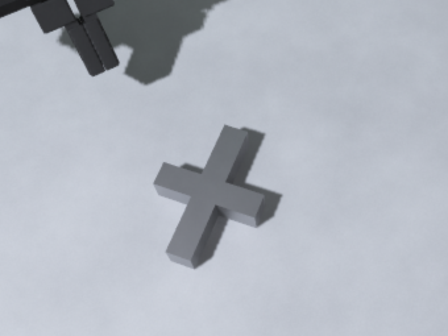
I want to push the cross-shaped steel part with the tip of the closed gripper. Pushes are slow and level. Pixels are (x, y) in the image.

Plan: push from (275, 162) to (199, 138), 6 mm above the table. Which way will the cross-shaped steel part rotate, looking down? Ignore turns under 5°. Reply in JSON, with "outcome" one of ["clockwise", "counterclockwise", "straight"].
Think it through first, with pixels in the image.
In the image, it goes mostly left.
The center of mass is at (210, 195).
The push's line passes above the center of mass.
Pushing left, above the center of mass, turns it counterclockwise.
Answer: {"outcome": "counterclockwise"}
